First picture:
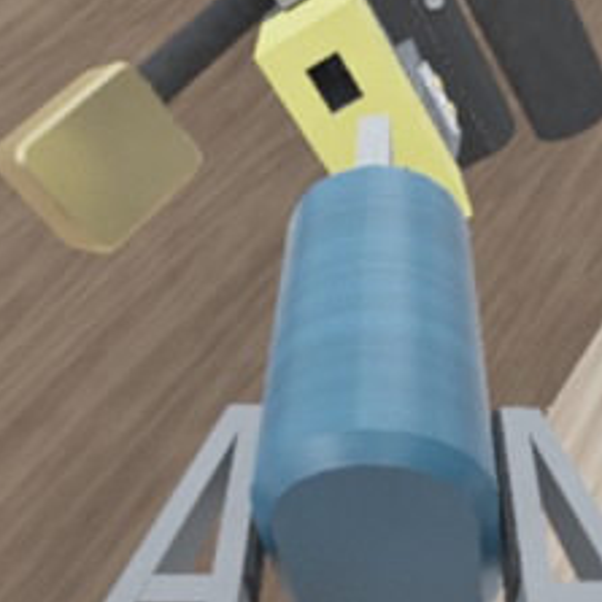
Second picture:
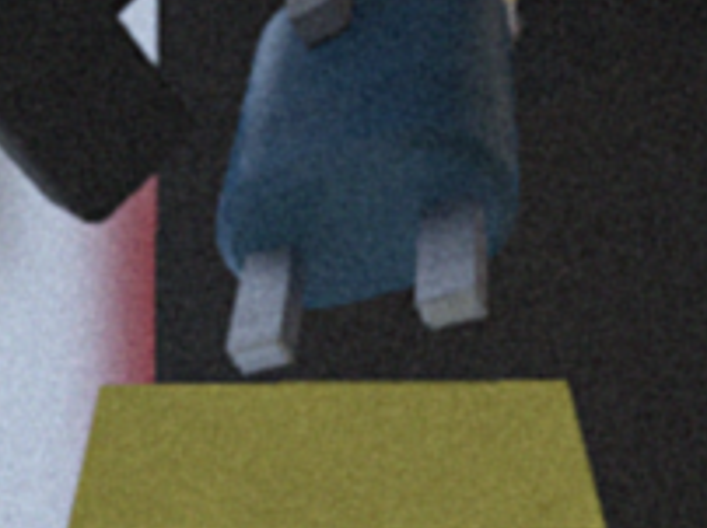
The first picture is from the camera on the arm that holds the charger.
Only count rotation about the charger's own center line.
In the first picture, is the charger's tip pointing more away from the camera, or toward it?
Away

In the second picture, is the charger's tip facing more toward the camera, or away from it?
Toward

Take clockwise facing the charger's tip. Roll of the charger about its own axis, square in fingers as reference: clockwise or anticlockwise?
Clockwise
